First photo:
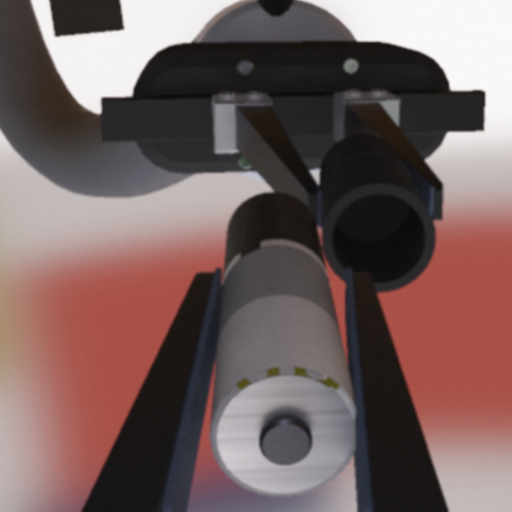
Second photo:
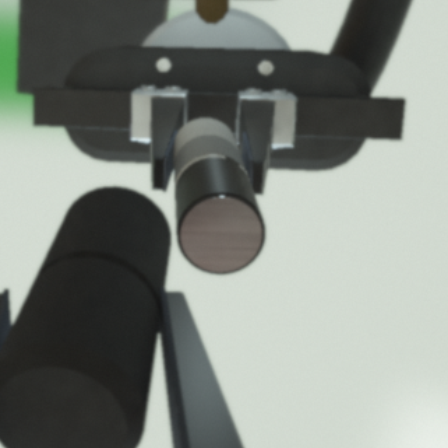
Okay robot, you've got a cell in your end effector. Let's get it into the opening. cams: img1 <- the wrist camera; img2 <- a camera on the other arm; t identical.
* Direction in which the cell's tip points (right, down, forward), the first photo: [-0.06, -0.27, 0.96]
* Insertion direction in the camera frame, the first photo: [0.01, -0.20, 0.98]
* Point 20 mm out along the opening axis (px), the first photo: x=391, y=287
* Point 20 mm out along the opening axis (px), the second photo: x=130, y=188
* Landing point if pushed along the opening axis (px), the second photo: x=221, y=237
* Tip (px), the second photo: x=221, y=235
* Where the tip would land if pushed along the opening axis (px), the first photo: x=272, y=232

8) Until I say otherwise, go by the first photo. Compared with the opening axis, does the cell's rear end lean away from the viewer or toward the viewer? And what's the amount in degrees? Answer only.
4° away

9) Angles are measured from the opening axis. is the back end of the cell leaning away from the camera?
yes
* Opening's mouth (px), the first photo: x=378, y=239

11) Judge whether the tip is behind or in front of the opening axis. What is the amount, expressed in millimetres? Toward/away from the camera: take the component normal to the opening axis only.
2.1 mm in front
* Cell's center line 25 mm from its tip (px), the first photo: x=277, y=309
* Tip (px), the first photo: x=272, y=233

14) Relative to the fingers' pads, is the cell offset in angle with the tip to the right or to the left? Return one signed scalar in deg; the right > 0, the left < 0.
-4
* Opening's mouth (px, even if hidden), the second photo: x=116, y=237
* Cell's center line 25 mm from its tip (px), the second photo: x=211, y=184

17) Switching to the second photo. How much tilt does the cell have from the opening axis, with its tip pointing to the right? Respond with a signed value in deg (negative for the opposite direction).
4

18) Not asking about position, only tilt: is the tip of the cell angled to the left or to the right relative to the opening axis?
Right
